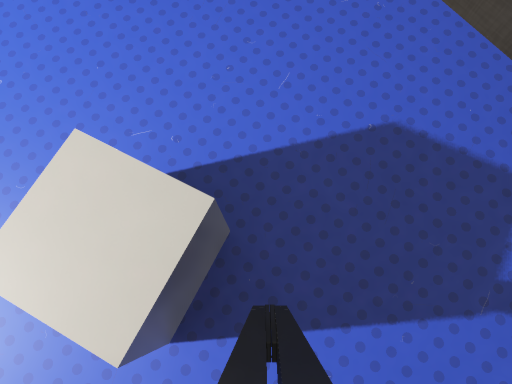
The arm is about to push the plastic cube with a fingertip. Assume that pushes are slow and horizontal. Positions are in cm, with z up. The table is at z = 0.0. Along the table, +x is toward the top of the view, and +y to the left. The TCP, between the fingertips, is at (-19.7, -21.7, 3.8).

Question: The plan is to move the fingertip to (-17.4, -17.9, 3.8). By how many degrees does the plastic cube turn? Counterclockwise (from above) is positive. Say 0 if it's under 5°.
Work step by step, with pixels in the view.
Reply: The push goes from (269, 312) to (174, 249).
In the view, it goes mostly left.
The center of mass is at (127, 248). Projected to the push's height, it's at (119, 245).
The push's line passes above the center of mass.
Pushing left, above the center of mass, turns it counterclockwise.
Answer: 6

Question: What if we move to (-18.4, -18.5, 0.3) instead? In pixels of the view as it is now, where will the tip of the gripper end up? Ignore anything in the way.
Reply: (202, 281)

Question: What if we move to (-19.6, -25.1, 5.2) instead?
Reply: (373, 311)

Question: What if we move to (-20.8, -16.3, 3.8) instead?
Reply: (124, 344)

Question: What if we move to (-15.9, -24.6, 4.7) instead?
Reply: (345, 207)

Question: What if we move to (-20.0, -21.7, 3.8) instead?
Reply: (269, 320)
